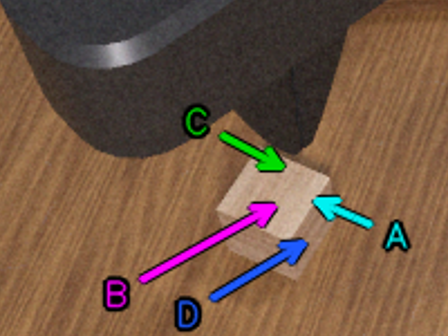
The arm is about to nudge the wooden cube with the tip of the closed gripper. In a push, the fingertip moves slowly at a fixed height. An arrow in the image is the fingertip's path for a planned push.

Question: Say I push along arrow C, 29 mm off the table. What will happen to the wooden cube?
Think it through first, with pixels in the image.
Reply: The push goes from (223, 136) to (280, 166).
In the image, it goes mostly right.
The center of mass is at (278, 214). Projected to the push's height, it's at (275, 201).
The push's line passes above the center of mass.
Pushing right, above the center of mass, turns it clockwise.
Answer: It slides, and turns clockwise by about 25° (seen from above).
